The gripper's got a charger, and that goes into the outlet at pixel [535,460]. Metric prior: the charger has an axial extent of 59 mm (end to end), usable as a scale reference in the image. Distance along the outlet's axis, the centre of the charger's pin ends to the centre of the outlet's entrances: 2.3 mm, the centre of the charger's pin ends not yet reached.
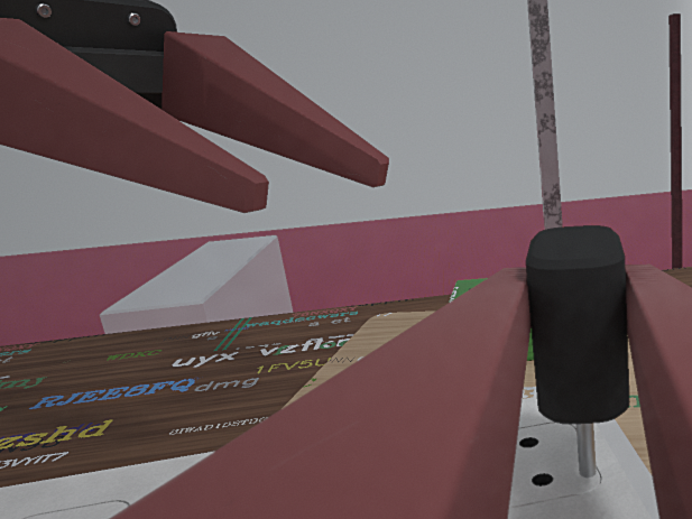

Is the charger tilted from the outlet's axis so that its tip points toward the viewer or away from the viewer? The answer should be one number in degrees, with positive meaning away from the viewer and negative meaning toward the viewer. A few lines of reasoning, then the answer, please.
If it were straight, the charger would be seen about 58° from end-on
It's seen about 58° from end-on
Its rear end leans 58 - 58 = 0°
Final answer: 0
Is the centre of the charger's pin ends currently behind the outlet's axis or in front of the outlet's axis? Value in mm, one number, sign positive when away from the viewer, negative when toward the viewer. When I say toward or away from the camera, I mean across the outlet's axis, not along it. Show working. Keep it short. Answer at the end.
Tip at (587, 453), outlet at (535, 460)
Gap along the axis ≈ 2.3 mm
Pushed straight in, it lands at (587, 461)
Its miss has a component of 5.0 px toward the viewer
Scale that way ≈ 2.06 px/mm
Offset = 5.0 / 2.06 = 2.4 mm
Final answer: -2.4
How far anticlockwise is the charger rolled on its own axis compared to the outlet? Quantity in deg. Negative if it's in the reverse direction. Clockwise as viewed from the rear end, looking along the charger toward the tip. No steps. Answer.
-14
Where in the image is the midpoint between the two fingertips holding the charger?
(577, 286)
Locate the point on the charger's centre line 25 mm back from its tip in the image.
(582, 368)
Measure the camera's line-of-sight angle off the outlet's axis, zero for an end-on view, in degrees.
57
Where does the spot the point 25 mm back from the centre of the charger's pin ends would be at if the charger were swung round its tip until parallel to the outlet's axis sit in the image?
(581, 368)
